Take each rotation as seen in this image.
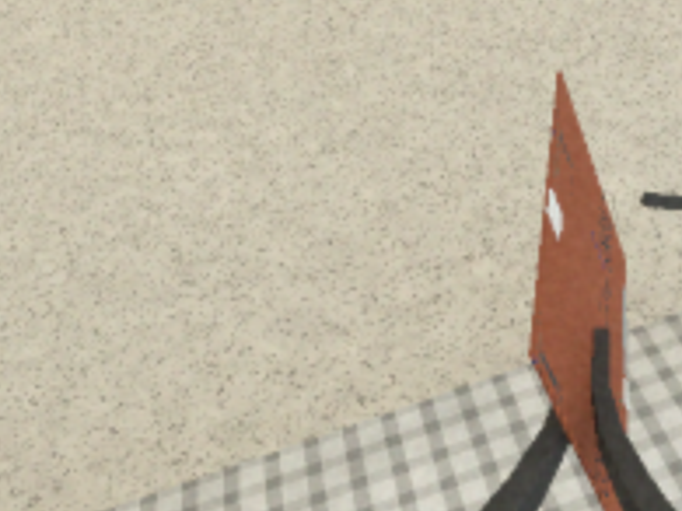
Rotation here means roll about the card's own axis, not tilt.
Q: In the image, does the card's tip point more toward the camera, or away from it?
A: Away
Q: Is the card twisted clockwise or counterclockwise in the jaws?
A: Counterclockwise
